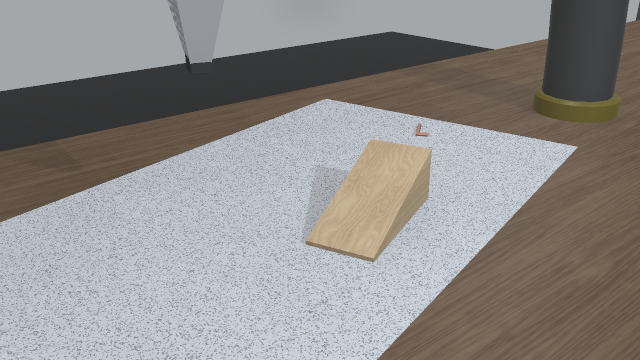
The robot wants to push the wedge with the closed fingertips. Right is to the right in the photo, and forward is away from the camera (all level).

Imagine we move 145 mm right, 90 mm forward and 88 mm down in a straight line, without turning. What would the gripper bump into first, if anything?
The wedge
